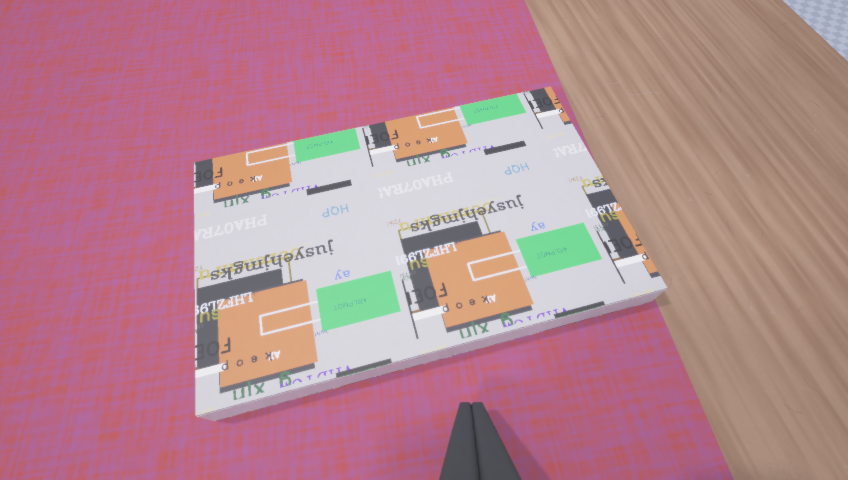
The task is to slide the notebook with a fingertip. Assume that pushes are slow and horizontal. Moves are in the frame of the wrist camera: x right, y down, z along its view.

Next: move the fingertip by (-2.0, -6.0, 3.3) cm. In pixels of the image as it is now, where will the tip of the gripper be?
(405, 217)

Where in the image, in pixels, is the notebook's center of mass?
(408, 228)

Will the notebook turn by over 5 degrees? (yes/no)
no

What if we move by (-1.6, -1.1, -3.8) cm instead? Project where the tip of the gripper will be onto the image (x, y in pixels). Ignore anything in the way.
(411, 439)

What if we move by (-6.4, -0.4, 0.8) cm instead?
(256, 395)
